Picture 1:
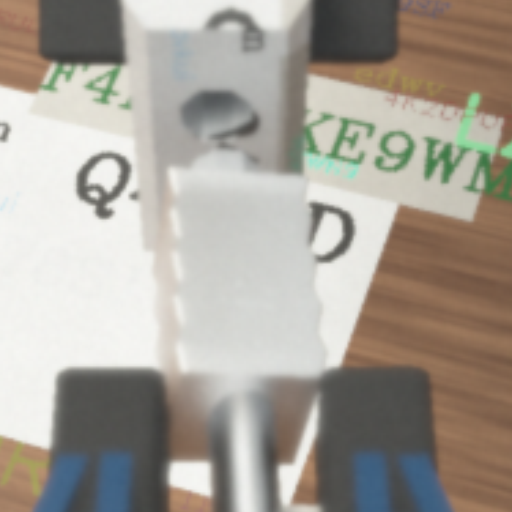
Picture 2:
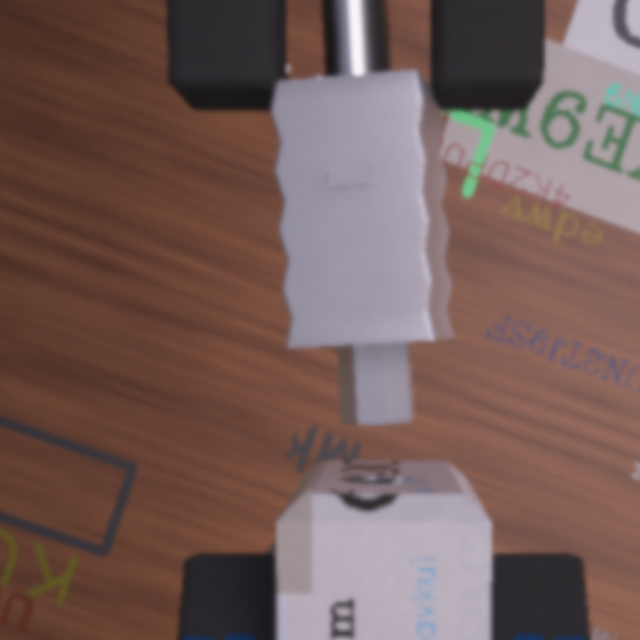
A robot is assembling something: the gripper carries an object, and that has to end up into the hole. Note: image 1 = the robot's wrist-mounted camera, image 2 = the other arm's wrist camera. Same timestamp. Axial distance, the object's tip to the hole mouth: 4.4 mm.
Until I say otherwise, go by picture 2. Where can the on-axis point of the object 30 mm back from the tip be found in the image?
[356, 29]
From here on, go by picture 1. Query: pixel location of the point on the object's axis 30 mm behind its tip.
[243, 469]
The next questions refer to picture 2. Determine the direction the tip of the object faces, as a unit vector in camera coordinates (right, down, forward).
[0.05, 0.98, 0.17]
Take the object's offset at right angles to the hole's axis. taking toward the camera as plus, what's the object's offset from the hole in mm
-2.2 mm
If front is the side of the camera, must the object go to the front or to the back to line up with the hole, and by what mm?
To the front, 2.2 mm.
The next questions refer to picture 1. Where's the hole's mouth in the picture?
[216, 115]
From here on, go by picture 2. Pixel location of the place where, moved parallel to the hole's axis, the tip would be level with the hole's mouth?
[378, 477]
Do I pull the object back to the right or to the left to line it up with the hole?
right
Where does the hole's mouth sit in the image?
[386, 480]
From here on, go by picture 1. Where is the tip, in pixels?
[223, 170]
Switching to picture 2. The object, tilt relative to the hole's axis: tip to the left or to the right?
right
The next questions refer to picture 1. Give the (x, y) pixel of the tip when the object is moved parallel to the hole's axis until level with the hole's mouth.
[224, 133]
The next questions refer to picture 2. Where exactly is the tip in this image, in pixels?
[378, 422]
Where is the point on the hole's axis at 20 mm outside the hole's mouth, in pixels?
[386, 219]
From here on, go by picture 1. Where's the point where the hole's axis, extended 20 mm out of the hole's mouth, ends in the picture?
[214, 300]
